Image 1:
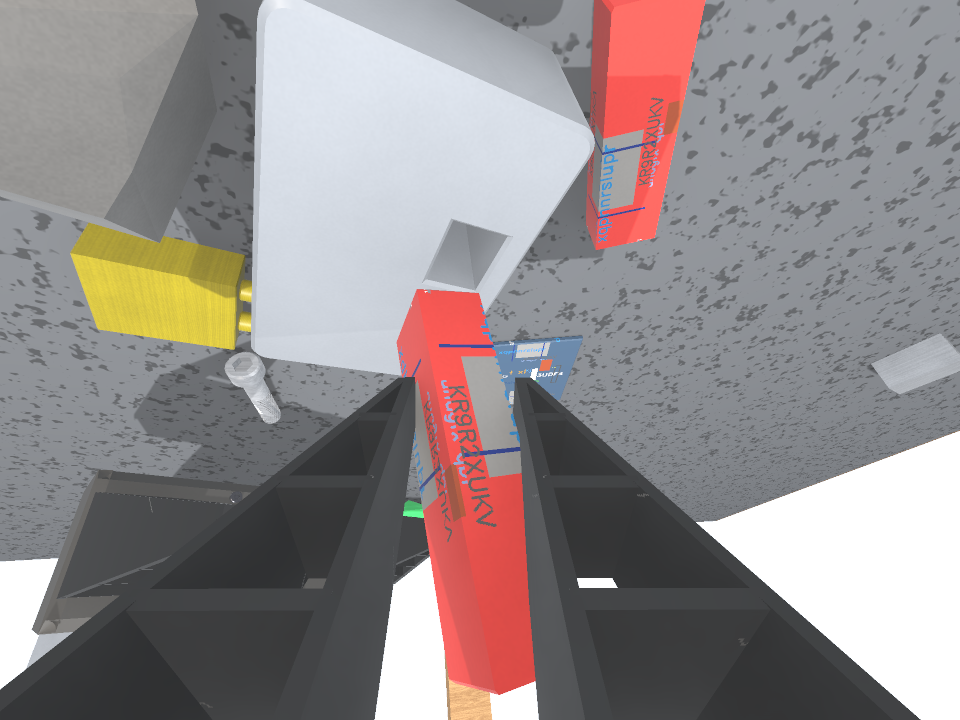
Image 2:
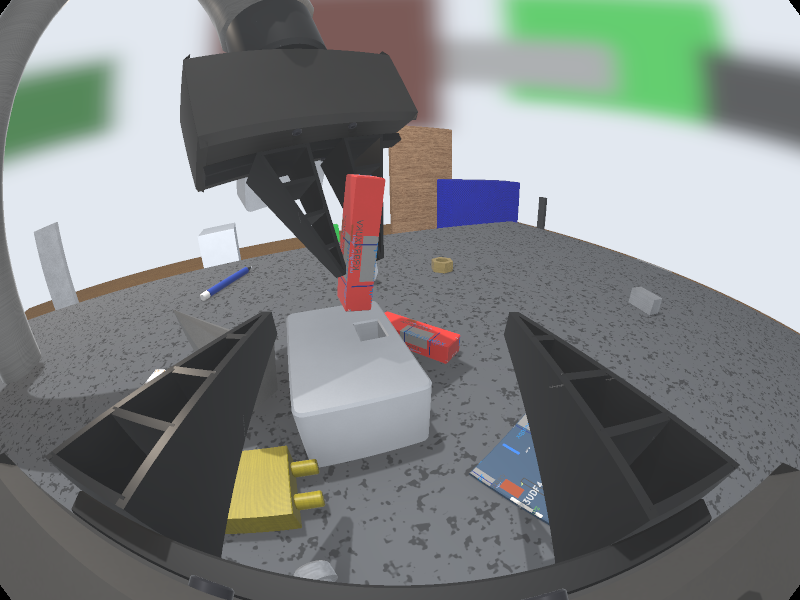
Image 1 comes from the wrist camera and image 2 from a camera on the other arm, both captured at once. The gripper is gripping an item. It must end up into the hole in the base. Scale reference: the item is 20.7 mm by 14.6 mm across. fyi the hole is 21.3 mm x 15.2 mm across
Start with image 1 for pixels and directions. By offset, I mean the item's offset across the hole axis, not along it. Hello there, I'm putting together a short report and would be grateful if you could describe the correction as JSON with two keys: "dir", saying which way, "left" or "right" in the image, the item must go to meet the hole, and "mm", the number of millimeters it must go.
{"dir": "right", "mm": 9.0}
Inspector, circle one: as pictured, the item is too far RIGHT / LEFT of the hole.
Left
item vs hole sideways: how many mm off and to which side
9.0 mm, left
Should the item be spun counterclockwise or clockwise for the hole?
Clockwise
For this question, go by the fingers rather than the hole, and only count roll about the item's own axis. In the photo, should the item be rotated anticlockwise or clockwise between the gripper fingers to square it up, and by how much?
It should be rotated 21° anticlockwise between the fingers.
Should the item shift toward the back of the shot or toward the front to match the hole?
Toward the back
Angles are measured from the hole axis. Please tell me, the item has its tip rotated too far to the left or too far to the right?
Too far to the left.
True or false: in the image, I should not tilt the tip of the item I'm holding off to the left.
True
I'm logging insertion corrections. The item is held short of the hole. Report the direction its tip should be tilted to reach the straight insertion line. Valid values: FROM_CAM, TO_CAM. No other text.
FROM_CAM
